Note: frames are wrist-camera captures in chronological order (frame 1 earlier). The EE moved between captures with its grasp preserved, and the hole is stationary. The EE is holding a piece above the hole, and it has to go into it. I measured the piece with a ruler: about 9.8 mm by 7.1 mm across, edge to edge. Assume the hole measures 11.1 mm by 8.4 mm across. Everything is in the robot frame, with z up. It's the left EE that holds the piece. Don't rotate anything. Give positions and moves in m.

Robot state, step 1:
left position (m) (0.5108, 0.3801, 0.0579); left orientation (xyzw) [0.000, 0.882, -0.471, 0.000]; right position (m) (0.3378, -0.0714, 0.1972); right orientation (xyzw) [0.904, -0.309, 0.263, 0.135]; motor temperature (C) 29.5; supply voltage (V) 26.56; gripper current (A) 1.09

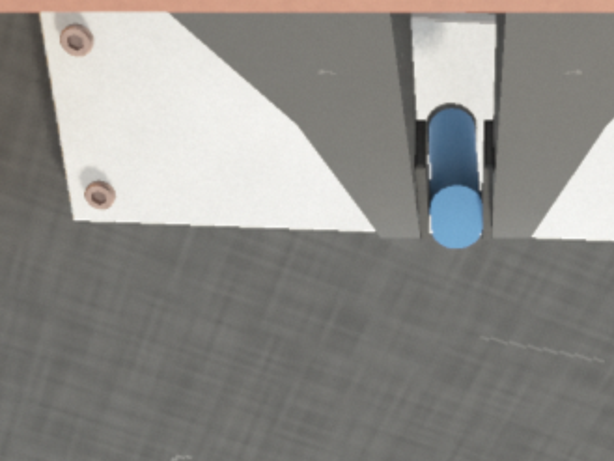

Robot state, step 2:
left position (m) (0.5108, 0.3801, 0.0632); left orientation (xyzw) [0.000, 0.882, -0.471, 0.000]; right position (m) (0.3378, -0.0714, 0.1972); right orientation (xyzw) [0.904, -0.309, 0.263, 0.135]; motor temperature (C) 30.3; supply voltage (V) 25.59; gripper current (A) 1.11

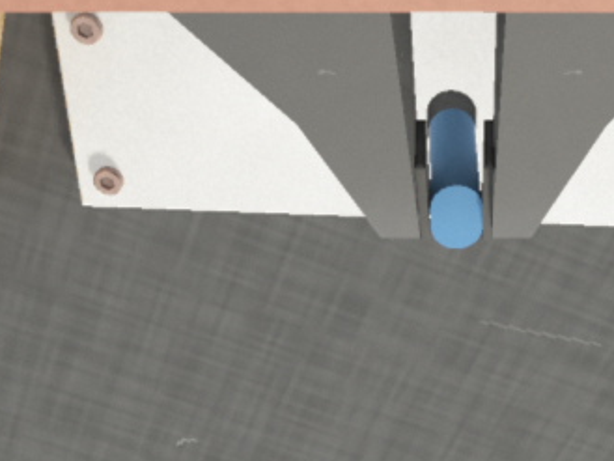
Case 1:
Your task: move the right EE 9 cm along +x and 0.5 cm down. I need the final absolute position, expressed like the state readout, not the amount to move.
(0.4278, -0.0714, 0.1922)
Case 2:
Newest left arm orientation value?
[0.000, 0.882, -0.471, 0.000]
